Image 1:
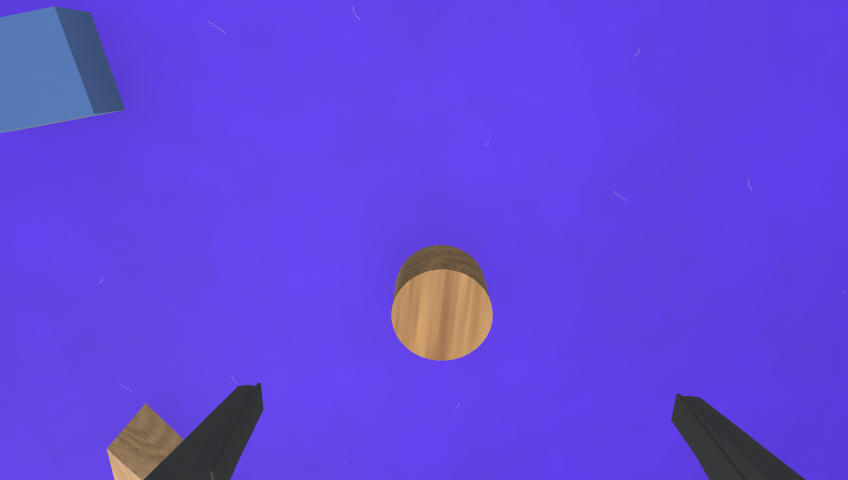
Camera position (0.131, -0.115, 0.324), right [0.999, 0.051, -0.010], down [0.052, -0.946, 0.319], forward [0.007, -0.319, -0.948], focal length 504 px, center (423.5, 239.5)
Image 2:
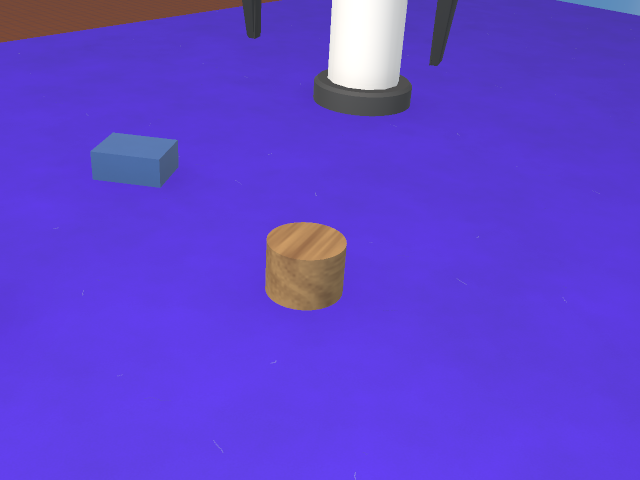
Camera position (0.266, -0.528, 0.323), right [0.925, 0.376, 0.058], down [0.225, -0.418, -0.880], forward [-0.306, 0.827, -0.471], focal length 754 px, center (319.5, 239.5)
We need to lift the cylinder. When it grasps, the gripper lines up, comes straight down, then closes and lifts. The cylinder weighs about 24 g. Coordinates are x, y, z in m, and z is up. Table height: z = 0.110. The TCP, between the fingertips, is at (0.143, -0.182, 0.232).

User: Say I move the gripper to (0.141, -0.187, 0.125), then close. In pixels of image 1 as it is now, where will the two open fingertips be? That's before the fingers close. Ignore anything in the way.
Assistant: (338, 250) and (549, 255)

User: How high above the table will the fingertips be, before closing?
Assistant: 0.015 m

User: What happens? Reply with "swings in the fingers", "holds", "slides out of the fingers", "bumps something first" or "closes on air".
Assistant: slides out of the fingers

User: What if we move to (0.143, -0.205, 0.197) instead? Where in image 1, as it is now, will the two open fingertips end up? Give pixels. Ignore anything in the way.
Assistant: (303, 389) and (602, 396)

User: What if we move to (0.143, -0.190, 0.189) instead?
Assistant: (309, 333) and (604, 340)

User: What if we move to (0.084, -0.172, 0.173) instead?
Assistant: (135, 248) and (414, 254)

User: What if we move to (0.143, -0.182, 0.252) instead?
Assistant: (227, 465) and (725, 477)
